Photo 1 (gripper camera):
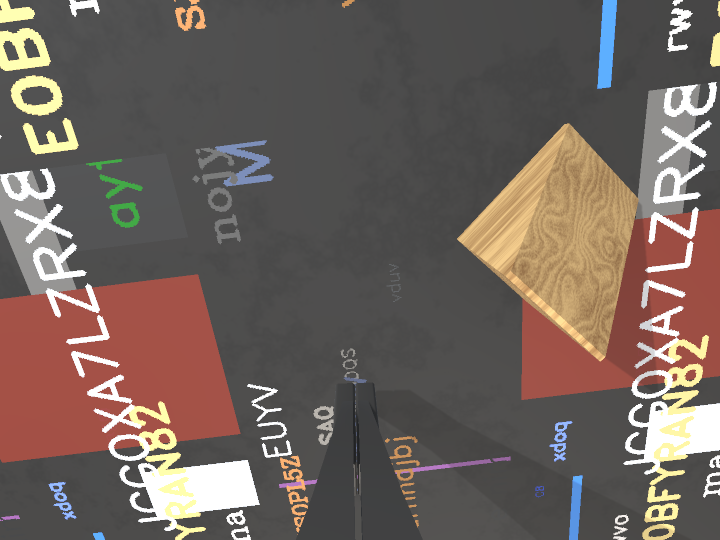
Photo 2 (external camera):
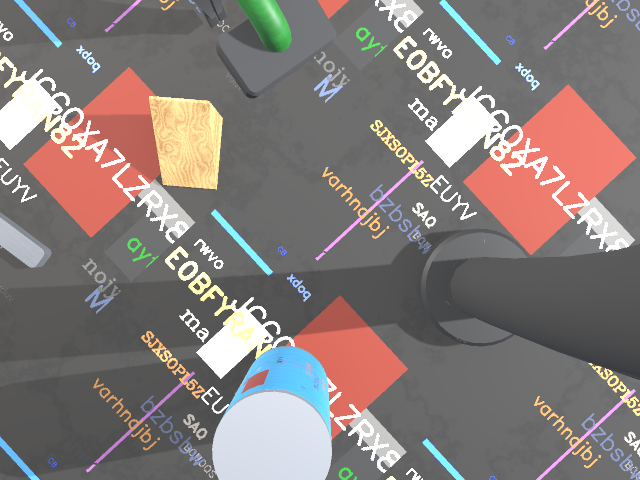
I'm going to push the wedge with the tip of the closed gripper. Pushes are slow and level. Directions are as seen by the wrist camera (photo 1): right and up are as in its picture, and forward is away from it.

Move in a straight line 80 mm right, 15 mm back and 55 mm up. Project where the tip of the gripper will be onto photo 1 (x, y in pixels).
(565, 265)

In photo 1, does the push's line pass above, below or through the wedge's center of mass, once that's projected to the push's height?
Below it

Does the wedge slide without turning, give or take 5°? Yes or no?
No

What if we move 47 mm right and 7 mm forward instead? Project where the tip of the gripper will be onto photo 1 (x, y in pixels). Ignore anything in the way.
(461, 391)
